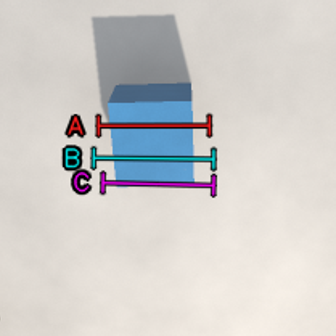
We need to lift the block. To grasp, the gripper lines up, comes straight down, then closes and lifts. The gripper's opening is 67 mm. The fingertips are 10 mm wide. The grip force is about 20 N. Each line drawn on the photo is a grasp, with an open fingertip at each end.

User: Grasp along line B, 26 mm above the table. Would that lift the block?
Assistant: Yes
